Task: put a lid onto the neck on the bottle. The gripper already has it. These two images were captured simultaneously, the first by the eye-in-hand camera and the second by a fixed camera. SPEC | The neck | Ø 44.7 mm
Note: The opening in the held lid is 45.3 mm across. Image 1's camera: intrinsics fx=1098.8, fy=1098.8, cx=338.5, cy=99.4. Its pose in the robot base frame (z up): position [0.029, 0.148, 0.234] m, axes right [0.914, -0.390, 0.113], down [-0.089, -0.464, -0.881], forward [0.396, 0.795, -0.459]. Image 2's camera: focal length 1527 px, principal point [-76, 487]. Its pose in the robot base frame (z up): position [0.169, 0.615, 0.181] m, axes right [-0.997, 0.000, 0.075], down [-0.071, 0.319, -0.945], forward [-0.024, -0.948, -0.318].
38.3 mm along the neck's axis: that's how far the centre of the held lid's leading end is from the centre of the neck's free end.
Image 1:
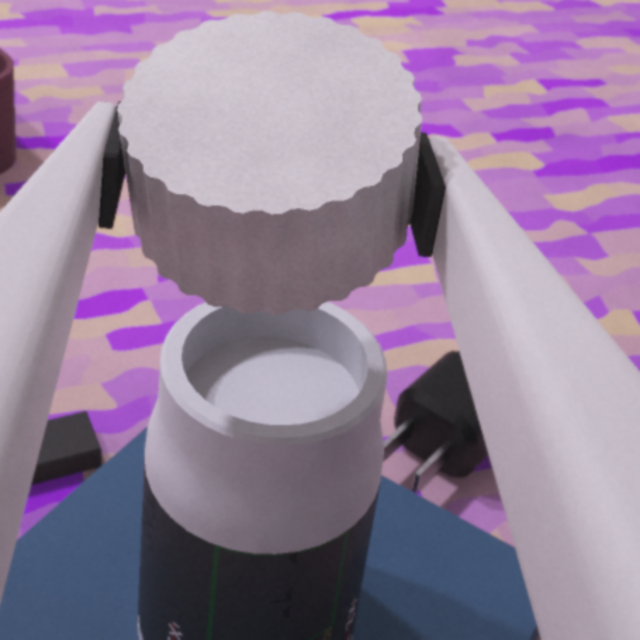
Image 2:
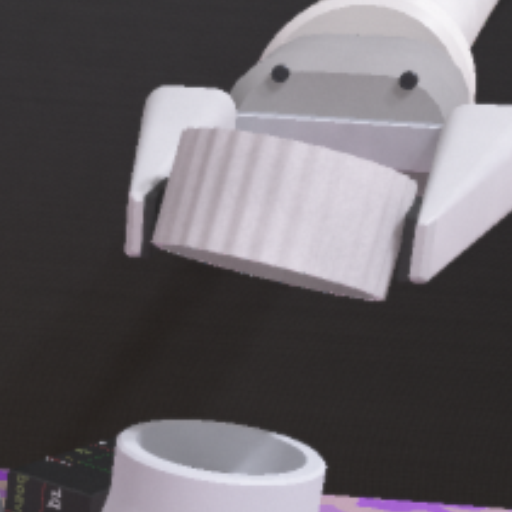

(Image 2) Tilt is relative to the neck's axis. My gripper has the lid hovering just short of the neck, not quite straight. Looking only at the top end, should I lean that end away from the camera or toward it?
Toward the camera.
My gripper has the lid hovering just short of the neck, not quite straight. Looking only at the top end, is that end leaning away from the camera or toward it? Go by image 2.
Away from the camera.
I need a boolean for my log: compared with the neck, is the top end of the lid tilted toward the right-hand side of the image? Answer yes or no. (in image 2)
yes
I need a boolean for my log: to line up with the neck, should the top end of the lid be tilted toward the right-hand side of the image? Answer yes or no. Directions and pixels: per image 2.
no
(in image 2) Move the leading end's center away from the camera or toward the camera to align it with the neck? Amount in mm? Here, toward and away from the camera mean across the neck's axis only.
Toward, 3.2 mm
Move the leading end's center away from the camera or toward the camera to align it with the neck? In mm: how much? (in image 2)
Toward, 3.2 mm
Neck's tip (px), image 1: [275, 357]
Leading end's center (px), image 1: [273, 202]
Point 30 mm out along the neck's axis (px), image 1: [289, 230]
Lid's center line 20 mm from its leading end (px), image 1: [271, 119]
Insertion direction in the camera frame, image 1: [-0.11, 0.88, 0.46]
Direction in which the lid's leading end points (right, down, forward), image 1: [-0.02, 0.75, 0.66]
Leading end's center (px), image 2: [266, 271]
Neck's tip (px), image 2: [220, 448]
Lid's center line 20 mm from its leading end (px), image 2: [292, 177]
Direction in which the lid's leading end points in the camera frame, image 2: [-0.25, 0.96, 0.13]
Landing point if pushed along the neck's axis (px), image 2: [240, 446]
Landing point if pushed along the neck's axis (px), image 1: [256, 369]
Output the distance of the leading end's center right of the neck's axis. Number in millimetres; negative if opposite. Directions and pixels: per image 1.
-3.4
